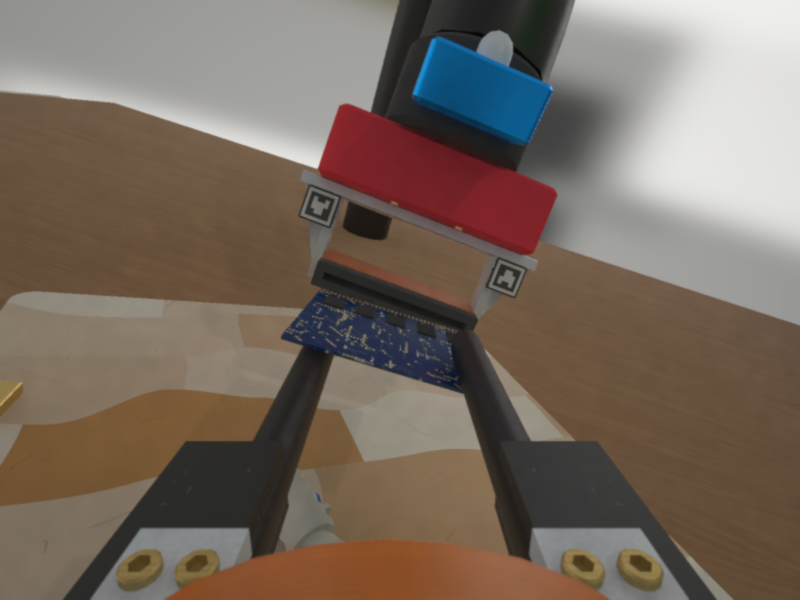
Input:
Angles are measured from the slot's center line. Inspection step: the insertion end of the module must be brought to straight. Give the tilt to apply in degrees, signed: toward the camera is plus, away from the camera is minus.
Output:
2°

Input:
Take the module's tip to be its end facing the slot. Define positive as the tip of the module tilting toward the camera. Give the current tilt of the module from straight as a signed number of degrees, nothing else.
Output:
-2

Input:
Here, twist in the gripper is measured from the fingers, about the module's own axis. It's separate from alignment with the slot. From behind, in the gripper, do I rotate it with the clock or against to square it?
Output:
against

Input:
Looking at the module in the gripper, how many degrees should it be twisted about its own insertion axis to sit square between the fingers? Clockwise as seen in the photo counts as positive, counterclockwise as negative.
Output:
-17°

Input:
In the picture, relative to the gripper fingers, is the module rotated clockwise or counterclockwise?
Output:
It's rotated clockwise.

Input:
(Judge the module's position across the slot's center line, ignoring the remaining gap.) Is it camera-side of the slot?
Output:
No.

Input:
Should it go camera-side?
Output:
Yes.

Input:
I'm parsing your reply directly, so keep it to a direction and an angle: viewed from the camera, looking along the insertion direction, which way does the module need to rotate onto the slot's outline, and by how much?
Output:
clockwise 4°

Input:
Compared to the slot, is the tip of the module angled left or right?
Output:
Right.

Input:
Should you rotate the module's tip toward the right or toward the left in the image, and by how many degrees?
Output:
Toward the left, 2°
